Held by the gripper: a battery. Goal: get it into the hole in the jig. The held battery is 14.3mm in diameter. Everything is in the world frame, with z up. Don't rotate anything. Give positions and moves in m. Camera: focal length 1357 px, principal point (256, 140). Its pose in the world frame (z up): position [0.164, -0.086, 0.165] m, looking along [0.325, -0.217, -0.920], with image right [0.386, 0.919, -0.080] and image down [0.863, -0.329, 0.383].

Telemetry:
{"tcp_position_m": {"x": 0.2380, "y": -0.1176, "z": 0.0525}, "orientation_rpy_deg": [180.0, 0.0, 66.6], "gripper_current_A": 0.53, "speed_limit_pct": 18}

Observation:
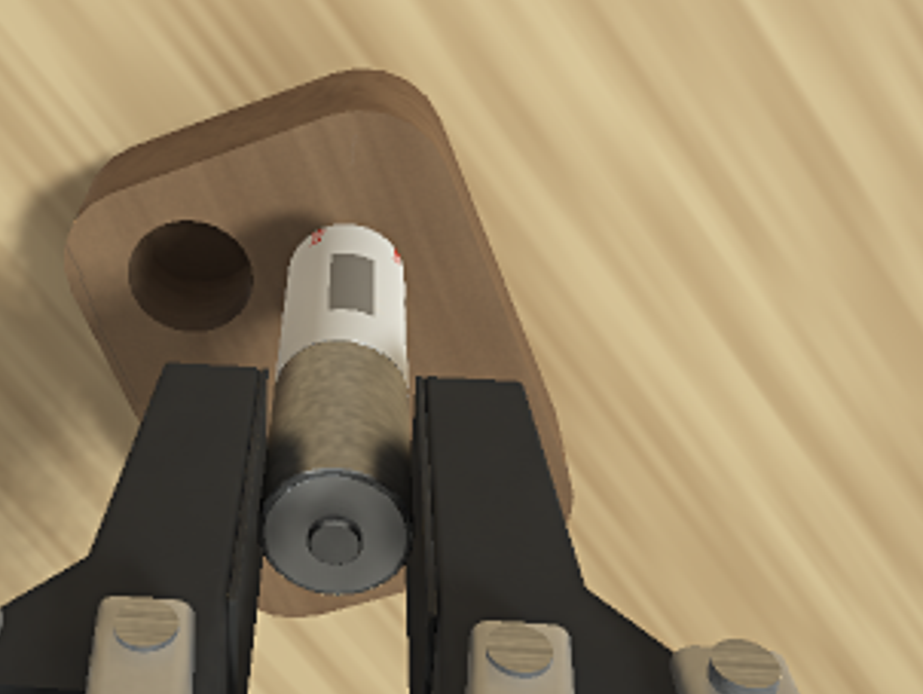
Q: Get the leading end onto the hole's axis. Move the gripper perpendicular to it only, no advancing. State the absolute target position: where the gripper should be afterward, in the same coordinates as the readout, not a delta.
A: {"x": 0.2362, "y": -0.1396, "z": 0.0525}

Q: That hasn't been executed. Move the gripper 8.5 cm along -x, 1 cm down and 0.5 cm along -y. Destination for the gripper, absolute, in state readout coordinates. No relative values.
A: {"x": 0.1530, "y": -0.1226, "z": 0.0425}
